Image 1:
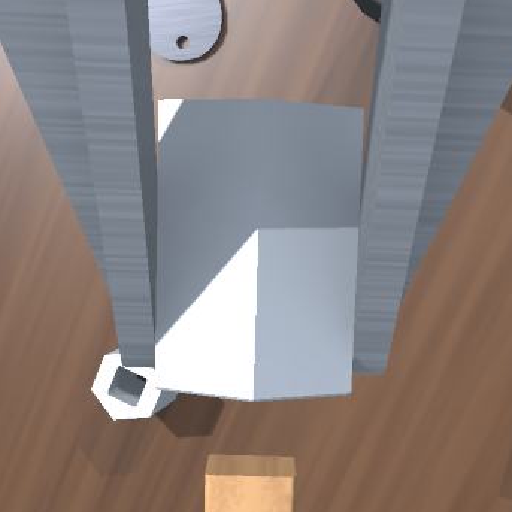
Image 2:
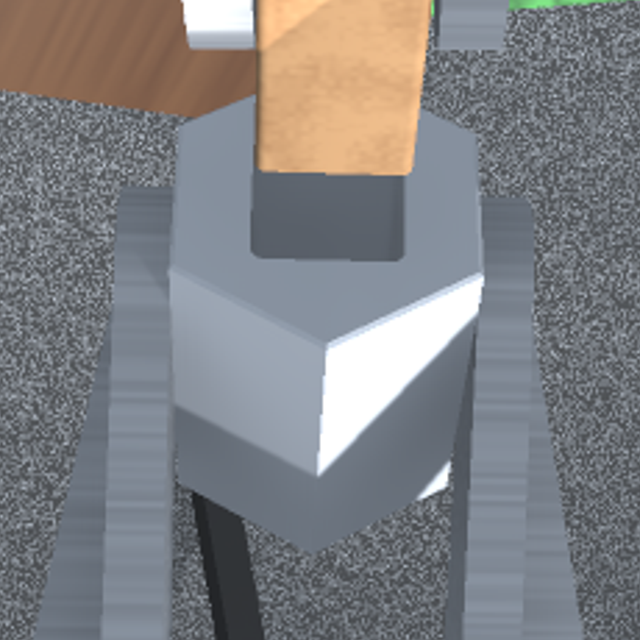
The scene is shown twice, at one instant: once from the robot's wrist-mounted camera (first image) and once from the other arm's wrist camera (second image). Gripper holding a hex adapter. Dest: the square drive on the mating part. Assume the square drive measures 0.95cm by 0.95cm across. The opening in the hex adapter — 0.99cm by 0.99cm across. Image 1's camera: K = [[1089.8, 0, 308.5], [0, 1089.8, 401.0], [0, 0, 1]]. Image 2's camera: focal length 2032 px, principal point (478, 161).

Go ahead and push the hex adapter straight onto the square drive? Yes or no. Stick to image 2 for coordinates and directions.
Yes. It's lined up and straight, so guide it straight on.
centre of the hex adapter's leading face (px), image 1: (253, 383)
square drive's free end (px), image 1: (251, 465)
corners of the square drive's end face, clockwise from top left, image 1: (208, 454), (293, 456), (296, 477), (204, 474)
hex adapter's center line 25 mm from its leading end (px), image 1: (260, 143)
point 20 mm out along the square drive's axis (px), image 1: (256, 279)
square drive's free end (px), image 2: (334, 111)
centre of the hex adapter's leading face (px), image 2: (328, 197)
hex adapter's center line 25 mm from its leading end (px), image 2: (315, 393)
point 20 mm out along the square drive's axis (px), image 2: (322, 290)
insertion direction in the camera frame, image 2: [0.10, -0.60, -0.79]
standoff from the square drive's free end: 9 mm
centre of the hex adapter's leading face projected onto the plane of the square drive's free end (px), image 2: (334, 111)
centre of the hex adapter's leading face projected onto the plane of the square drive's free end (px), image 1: (251, 465)
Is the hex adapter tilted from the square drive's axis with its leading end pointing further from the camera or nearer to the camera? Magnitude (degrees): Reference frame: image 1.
0 degrees
